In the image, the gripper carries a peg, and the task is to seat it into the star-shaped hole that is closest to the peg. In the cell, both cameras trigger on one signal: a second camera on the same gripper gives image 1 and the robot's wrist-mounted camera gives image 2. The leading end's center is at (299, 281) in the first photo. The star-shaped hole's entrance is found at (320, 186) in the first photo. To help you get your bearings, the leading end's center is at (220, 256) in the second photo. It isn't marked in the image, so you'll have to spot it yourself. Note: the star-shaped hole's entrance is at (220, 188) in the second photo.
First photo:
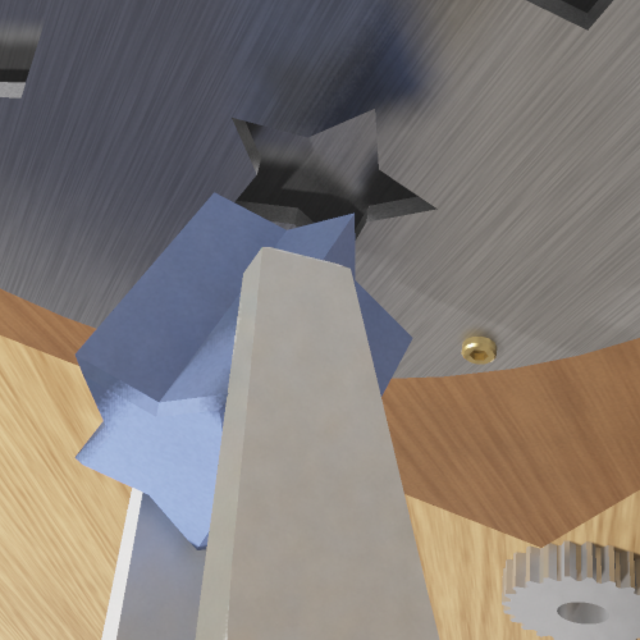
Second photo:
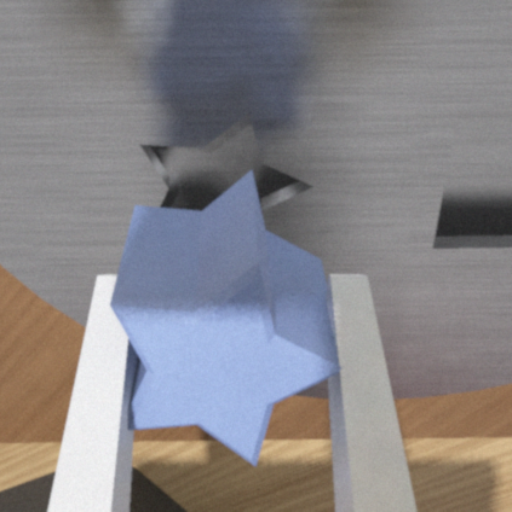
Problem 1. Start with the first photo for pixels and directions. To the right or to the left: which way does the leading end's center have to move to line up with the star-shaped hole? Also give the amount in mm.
right, 0.1 mm

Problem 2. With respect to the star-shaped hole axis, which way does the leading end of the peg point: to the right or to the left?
right

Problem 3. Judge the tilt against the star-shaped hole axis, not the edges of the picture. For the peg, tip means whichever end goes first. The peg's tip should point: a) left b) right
a

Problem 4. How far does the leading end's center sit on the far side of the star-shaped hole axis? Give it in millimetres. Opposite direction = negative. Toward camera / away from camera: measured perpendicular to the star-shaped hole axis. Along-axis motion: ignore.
-0.2

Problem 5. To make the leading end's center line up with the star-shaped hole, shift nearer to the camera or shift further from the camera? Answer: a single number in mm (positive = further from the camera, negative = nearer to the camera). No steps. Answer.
0.2

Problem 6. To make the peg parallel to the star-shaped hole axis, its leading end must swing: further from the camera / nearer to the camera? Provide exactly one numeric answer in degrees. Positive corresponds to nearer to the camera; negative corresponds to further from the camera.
5.4
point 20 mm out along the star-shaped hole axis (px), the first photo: (300, 279)
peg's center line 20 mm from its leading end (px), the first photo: (238, 369)
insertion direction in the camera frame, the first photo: [0.20, -0.74, 0.65]
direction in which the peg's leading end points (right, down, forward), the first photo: [0.46, -0.59, 0.67]
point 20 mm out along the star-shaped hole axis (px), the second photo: (219, 255)
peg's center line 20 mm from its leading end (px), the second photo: (218, 310)
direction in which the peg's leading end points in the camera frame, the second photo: [0.00, -0.41, 0.91]
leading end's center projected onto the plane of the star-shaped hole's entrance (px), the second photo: (220, 187)
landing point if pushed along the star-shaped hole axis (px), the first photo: (320, 185)

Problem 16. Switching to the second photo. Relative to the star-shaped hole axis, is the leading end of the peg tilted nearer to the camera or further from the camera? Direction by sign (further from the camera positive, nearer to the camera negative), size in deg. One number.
17.1

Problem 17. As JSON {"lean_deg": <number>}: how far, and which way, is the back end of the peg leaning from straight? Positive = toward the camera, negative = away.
{"lean_deg": 17.1}
